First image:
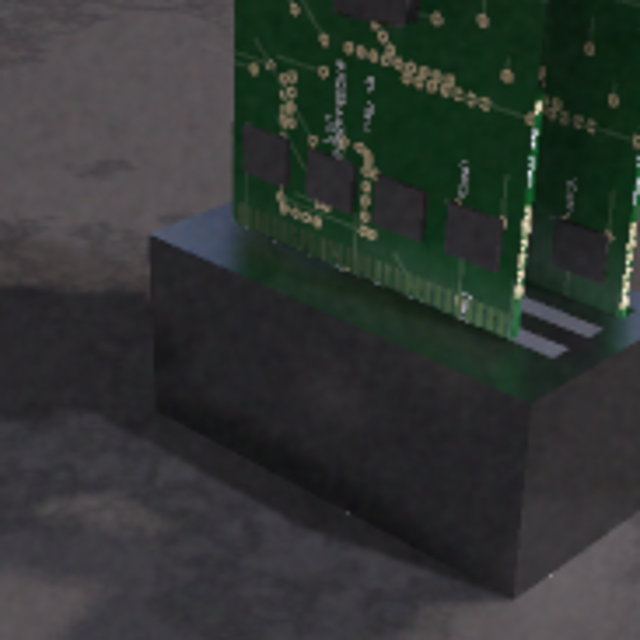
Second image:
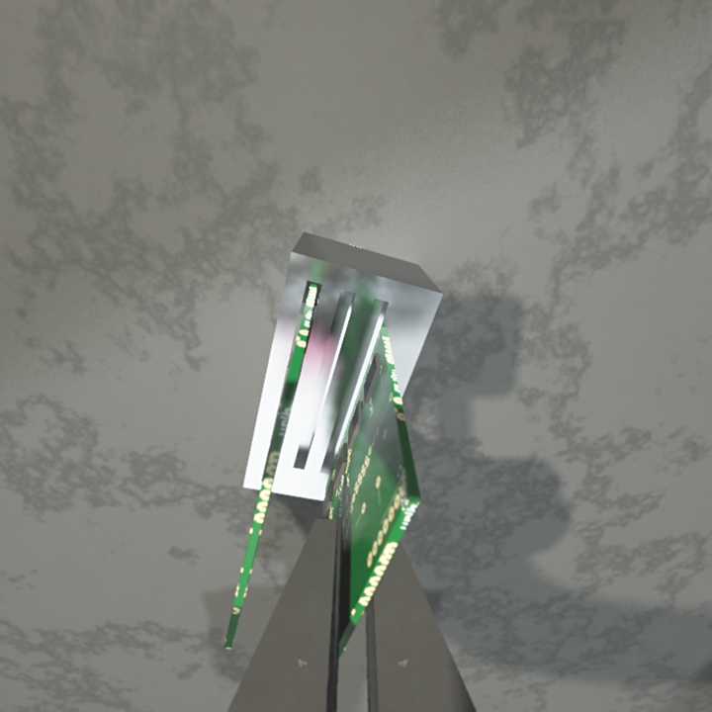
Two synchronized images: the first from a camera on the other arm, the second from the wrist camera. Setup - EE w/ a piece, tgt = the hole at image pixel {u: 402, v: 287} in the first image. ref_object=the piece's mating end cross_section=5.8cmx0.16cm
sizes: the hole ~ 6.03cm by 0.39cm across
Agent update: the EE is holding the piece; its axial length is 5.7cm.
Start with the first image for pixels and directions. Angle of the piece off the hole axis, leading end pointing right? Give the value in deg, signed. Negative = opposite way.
-1

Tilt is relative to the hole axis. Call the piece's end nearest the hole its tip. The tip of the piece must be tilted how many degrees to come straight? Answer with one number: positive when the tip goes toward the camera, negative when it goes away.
-2°

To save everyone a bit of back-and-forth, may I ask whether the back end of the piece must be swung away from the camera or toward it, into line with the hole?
Toward

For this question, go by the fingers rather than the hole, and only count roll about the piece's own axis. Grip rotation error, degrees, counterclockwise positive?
-16°

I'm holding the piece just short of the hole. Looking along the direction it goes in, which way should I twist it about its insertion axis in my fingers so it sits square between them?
Counterclockwise

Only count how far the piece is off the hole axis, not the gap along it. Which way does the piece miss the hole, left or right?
left

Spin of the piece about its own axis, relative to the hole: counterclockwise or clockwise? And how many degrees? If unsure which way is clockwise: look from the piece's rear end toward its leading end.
0°

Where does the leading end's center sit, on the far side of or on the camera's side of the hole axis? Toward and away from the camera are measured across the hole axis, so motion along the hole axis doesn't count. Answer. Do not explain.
far side

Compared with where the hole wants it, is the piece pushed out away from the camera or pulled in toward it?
Pushed out
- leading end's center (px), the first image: (366, 276)
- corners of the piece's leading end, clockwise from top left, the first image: (235, 223), (242, 221), (513, 335), (506, 339)
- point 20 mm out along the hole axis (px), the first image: (407, 165)
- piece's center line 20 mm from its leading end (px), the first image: (373, 153)
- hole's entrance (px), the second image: (350, 397)
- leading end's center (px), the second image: (352, 415)
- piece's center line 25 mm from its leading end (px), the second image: (351, 478)
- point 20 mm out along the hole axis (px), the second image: (352, 443)
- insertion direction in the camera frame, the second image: [-0.04, -0.45, 0.89]
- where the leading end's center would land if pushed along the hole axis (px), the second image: (352, 414)
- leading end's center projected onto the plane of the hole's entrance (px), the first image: (366, 280)

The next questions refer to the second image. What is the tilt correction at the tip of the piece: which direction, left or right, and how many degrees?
Left, 2°

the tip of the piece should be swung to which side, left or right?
left
